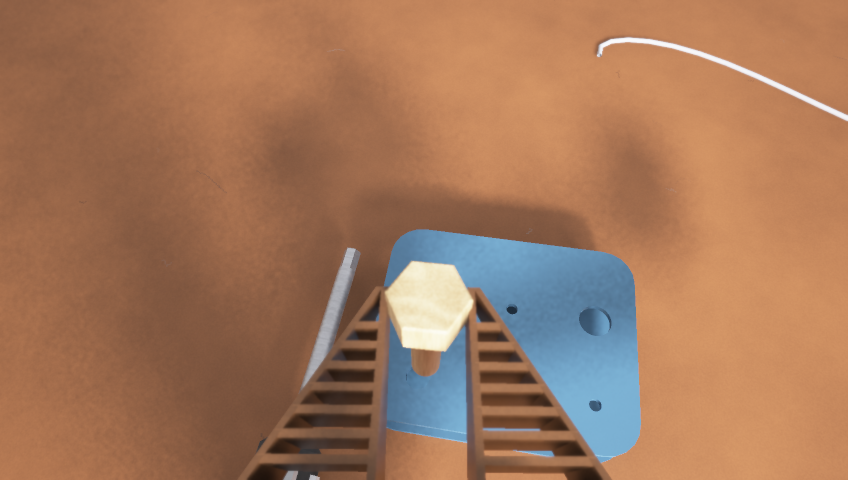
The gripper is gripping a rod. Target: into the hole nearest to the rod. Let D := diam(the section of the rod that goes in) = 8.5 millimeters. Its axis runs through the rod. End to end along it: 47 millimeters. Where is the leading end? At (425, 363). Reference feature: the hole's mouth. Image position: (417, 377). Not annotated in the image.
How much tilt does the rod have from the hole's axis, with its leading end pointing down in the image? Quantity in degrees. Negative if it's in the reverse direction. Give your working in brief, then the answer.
Leading end at (425, 363)
30 mm back along its center line: (427, 324)
If it were straight, that would be at (421, 328)
The difference has a component of 3.7 px up in the image
At about 3.81 px/mm, that's 3.7 / 3.81 = 1.0 mm
Its back end leans asin(1.0 / 30) = 2° that way, so its leading end points down in the image
So: +2

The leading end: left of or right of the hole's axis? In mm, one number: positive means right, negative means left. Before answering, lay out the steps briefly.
Leading end at (425, 363), hole at (417, 377)
Gap along the axis ≈ 39.4 mm
Pushed straight in, it lands at (428, 394)
Its miss has a component of 11.1 px right
Scale that way ≈ 2.69 px/mm
Offset = 11.1 / 2.69 = 4.1 mm
So: +4.1

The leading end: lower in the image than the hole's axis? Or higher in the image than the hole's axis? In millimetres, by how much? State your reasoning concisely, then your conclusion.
Leading end at (425, 363), hole at (417, 377)
Gap along the axis ≈ 39.4 mm
Pushed straight in, it lands at (428, 394)
Its miss has a component of 17.5 px down in the image
Scale that way ≈ 2.72 px/mm
Offset = 17.5 / 2.72 = 6.4 mm
So: 6.4 mm lower

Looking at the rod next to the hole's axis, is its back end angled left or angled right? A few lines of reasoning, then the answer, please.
Leading end at (425, 363)
30 mm back along its center line: (427, 324)
If it were straight, that would be at (421, 328)
The difference has a component of 5.6 px right
At about 4.01 px/mm, that's 5.6 / 4.01 = 1.4 mm
Its back end leans asin(1.4 / 30) = 3° that way, so its leading end points left
So: Right
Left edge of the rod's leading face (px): (414, 363)
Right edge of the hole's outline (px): (429, 376)
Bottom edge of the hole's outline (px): (417, 389)
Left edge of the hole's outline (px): (405, 377)
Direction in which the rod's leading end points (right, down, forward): [-0.02, 0.53, 0.85]
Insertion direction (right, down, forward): [0.02, 0.50, 0.86]
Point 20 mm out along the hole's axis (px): (415, 361)
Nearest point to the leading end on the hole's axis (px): (412, 342)
